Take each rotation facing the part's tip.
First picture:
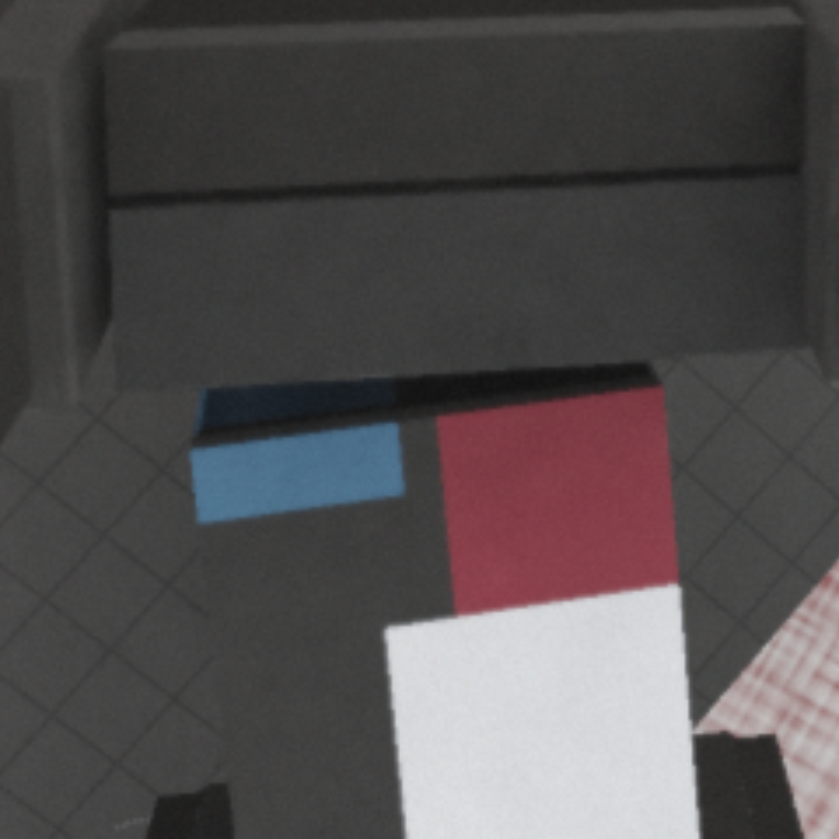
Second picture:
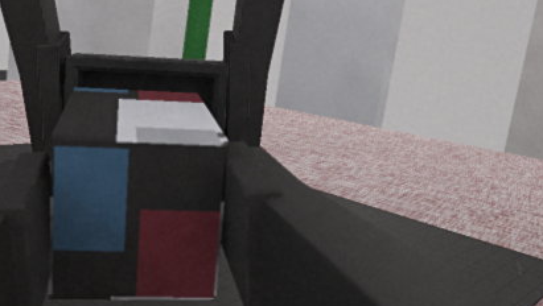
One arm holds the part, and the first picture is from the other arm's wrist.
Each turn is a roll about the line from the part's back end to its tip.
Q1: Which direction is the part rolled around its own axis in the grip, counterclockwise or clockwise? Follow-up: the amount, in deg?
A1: 5.4° counterclockwise

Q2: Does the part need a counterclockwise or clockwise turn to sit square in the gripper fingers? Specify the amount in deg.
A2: 5.4° clockwise
